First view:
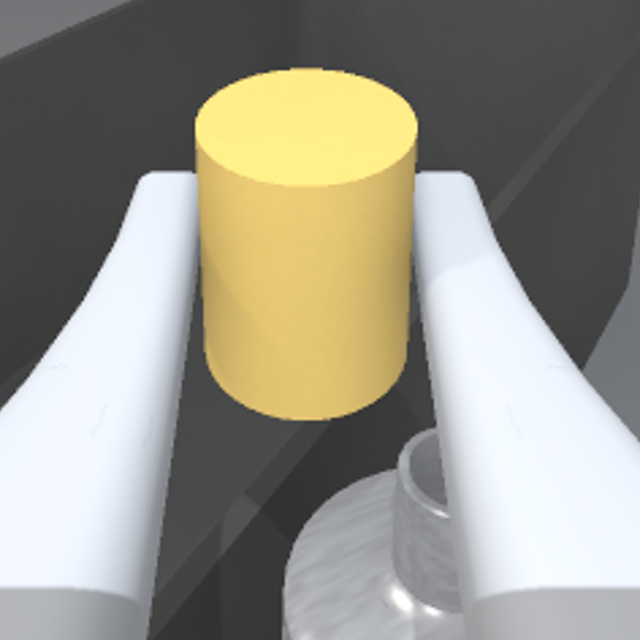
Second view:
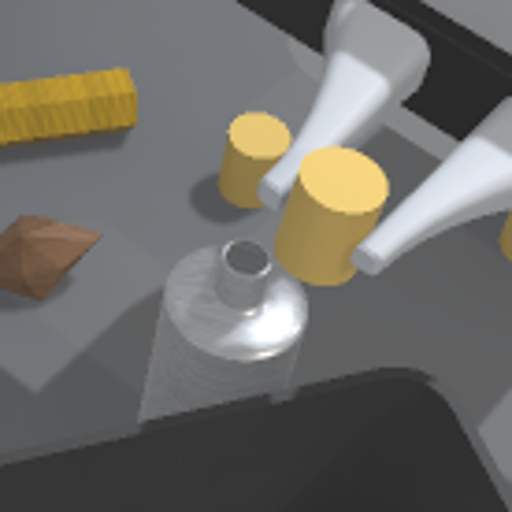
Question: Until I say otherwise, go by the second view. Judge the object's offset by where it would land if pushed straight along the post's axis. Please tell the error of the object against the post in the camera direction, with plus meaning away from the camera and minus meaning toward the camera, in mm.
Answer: -5 mm

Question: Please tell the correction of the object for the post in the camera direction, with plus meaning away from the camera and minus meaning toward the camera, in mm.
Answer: +5 mm

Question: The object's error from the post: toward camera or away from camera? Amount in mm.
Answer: Toward camera, 5 mm.

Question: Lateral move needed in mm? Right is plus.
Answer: -12 mm

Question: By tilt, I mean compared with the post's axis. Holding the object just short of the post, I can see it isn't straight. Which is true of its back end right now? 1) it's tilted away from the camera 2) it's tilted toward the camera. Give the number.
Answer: 1

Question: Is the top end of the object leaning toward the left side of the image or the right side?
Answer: Right side

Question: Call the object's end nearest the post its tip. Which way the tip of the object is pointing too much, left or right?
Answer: It points too much to the left.

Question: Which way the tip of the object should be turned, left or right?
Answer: It should be turned to the right.
